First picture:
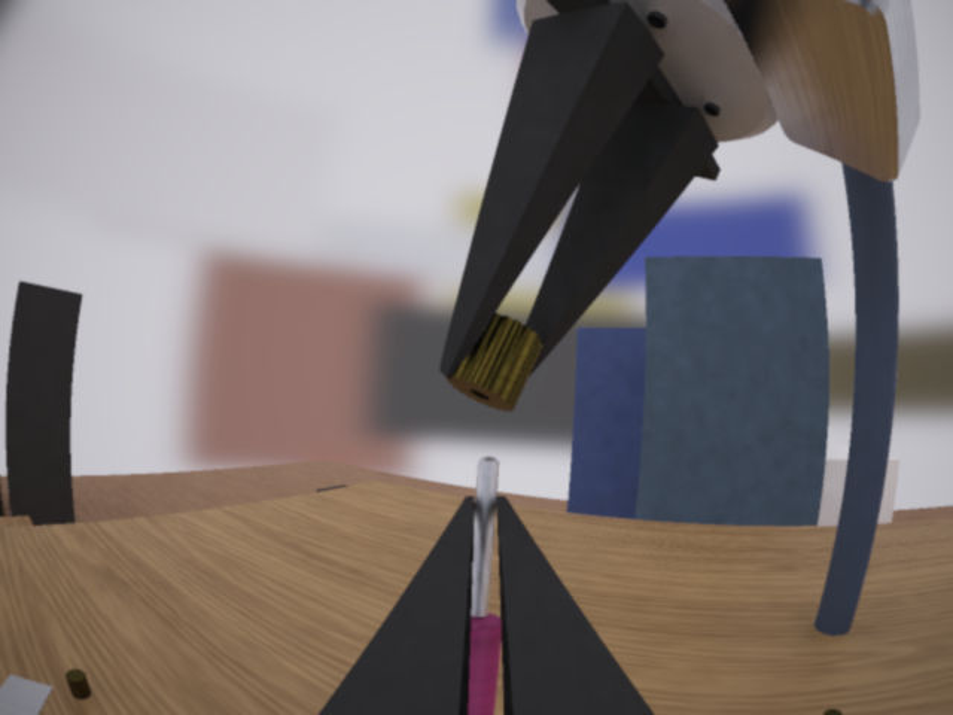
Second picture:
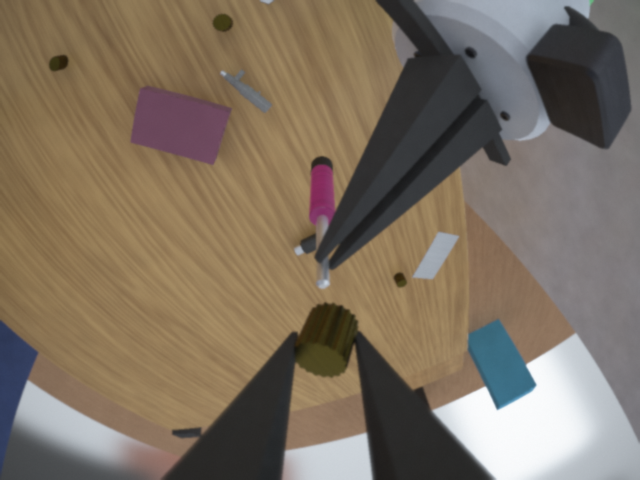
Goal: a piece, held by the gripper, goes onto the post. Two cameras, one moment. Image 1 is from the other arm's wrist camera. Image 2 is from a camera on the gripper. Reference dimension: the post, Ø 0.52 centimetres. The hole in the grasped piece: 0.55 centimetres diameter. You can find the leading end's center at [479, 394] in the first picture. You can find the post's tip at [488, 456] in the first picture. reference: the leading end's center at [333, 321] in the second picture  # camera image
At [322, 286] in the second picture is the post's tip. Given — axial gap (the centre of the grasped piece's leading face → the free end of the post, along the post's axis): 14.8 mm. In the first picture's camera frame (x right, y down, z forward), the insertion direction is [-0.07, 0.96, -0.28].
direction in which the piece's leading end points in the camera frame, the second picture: [0.29, -0.49, 0.82]
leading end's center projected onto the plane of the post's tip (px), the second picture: [332, 287]
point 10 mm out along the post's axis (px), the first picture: [491, 416]
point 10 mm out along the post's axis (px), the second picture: [322, 308]
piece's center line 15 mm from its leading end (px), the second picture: [321, 353]
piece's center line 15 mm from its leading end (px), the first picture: [504, 342]
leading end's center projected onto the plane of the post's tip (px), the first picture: [475, 455]
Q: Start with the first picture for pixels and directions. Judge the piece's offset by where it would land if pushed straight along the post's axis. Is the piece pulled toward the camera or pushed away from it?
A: pulled
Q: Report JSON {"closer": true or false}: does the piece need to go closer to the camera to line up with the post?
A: {"closer": false}
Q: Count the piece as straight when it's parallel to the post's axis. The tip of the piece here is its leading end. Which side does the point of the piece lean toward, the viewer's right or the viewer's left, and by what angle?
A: The viewer's left, 21°
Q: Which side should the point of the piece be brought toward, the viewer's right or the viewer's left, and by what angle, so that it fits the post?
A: The viewer's right, 21°
